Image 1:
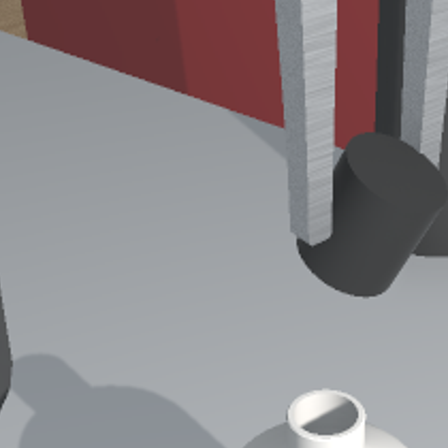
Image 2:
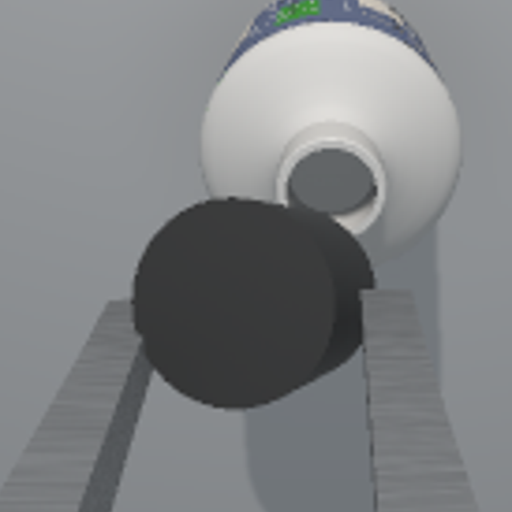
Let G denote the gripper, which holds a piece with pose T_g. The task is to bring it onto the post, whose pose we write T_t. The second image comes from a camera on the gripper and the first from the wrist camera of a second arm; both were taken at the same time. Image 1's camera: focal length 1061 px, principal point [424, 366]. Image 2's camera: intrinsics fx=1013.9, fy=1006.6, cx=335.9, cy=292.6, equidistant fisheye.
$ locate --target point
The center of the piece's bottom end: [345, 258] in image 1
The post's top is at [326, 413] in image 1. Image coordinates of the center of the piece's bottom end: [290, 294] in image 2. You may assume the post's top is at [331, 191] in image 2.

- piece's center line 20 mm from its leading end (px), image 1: [379, 202]
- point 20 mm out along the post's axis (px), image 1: [326, 357]
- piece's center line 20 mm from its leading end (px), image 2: [253, 300]
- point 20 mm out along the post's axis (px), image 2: [331, 226]
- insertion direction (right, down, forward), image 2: [-0.01, -0.41, 0.91]
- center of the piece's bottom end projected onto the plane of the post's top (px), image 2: [298, 195]
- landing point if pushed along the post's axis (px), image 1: [342, 402]
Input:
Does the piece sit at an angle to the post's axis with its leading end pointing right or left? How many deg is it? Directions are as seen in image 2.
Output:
13° right
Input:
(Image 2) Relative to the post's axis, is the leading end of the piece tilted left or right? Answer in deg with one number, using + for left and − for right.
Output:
-13
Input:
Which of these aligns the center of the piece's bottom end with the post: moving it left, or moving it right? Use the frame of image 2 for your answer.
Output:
right
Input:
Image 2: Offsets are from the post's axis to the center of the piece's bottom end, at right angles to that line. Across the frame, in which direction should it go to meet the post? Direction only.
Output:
right
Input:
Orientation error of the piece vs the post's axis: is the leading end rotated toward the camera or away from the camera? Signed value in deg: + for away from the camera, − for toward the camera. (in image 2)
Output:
21
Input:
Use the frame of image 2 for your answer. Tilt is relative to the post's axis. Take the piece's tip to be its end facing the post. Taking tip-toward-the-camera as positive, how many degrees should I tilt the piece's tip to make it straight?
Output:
21 degrees
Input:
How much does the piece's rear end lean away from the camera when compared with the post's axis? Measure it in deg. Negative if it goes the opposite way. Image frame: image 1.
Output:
-9
